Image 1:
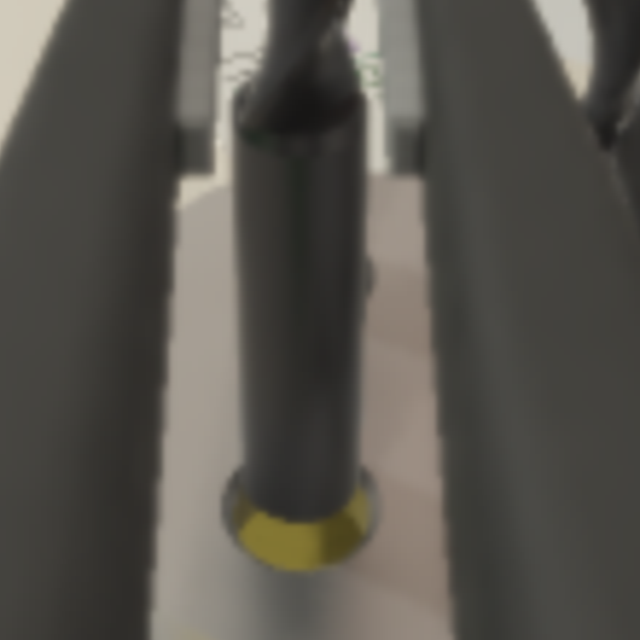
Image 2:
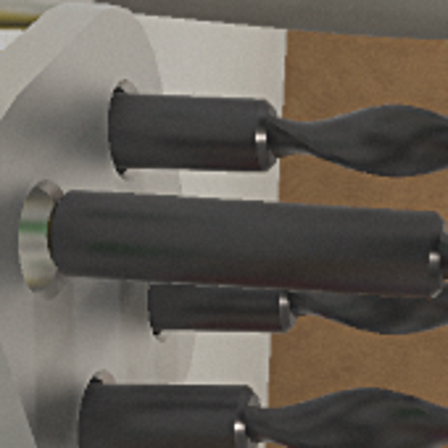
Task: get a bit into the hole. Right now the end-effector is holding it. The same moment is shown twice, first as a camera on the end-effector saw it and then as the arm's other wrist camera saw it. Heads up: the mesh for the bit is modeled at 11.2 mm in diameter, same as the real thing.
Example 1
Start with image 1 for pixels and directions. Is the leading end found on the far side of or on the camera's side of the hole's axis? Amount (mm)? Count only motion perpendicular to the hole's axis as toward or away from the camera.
1.6 mm to the far side
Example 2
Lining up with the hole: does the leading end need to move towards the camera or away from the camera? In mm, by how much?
1.6 mm towards
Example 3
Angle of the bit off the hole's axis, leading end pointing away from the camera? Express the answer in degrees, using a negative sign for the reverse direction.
+3.2
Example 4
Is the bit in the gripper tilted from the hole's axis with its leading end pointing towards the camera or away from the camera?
Away
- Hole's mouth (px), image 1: [301, 504]
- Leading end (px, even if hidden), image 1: [300, 480]
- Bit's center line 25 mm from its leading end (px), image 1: [300, 296]
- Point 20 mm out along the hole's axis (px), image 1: [300, 351]
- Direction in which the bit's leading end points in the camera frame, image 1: [0.00, 0.81, 0.59]
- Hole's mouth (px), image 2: [47, 240]
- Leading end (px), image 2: [64, 233]
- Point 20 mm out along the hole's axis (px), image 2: [214, 245]
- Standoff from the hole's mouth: 1.4 mm
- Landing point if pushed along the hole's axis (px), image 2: [52, 233]
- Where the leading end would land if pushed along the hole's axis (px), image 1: [300, 490]
